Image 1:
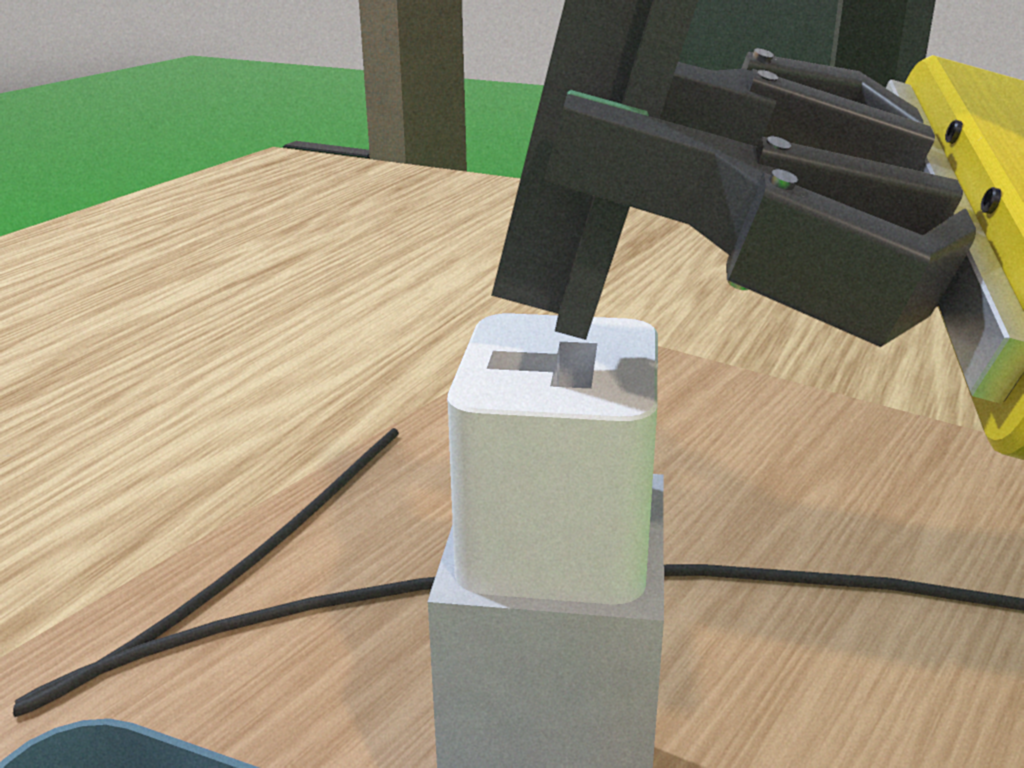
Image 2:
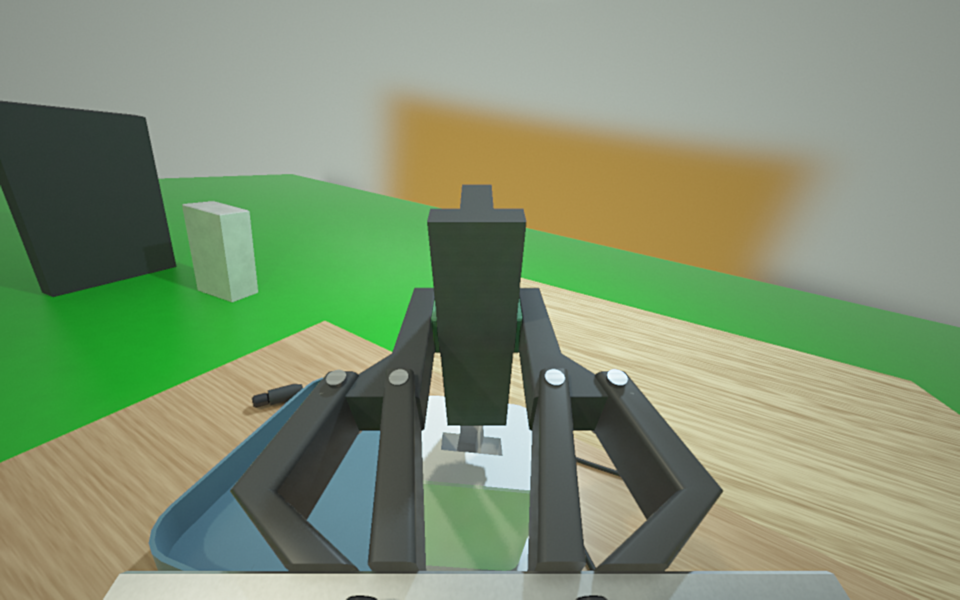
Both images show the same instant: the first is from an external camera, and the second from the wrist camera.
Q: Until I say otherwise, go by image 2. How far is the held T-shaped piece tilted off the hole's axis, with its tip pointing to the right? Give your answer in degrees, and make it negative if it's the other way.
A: 7
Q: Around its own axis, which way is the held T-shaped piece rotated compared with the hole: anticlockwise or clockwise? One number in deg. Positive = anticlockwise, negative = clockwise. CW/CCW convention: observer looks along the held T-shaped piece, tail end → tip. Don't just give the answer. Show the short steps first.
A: Across its tip, its midline runs from (448, 400) to (504, 400)
Matched to the hole, that would run from (448, 400) to (504, 400)
So it's rolled about 0°
Answer: 0
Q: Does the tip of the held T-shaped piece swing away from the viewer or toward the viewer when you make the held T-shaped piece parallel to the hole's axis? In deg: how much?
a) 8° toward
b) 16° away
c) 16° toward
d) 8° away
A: c
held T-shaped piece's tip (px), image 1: (542, 299)
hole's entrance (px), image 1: (541, 362)
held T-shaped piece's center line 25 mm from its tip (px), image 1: (569, 206)
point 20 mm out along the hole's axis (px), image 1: (542, 284)
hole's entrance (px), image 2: (471, 429)
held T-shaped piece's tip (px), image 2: (476, 400)
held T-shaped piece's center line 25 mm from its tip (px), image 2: (476, 360)
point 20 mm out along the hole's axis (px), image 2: (479, 393)
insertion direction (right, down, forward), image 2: [-0.16, 0.90, 0.41]
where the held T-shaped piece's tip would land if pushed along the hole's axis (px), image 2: (470, 429)
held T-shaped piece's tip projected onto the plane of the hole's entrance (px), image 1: (541, 363)
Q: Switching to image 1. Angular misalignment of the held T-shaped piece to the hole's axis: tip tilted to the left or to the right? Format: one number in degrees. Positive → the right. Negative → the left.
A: -13
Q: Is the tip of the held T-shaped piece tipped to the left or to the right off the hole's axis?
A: left
